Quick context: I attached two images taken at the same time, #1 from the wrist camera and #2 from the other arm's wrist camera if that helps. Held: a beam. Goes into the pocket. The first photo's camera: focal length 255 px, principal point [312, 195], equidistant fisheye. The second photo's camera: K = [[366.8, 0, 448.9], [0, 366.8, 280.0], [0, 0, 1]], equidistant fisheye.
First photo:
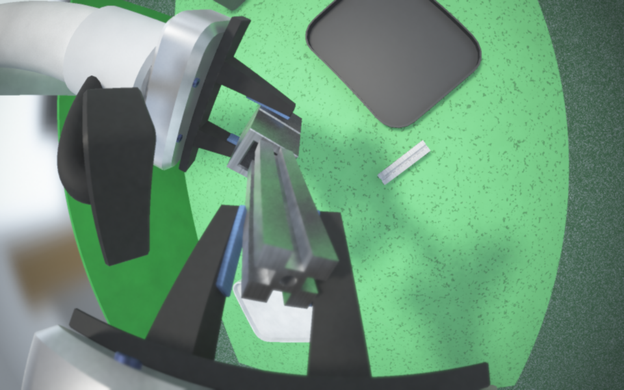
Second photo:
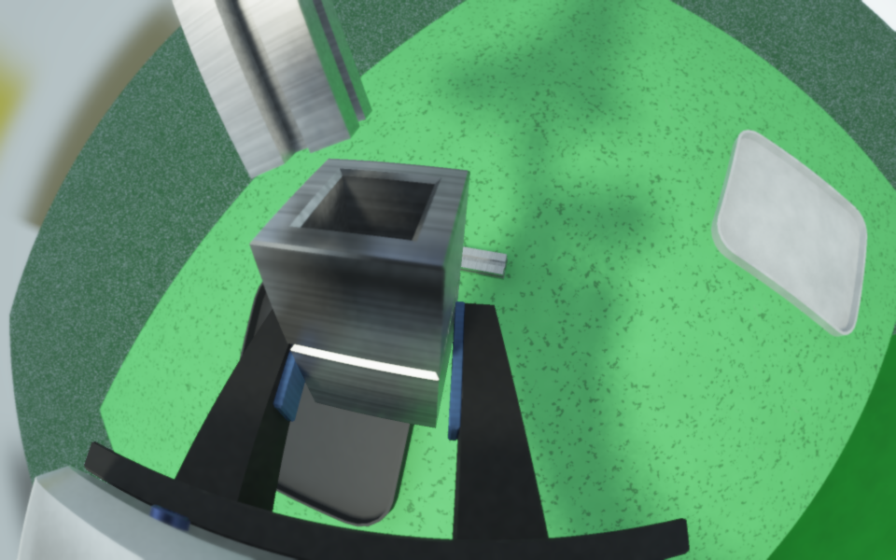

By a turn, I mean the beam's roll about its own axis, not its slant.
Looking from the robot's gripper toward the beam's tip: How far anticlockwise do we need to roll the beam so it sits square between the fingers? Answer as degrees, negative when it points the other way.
23.2
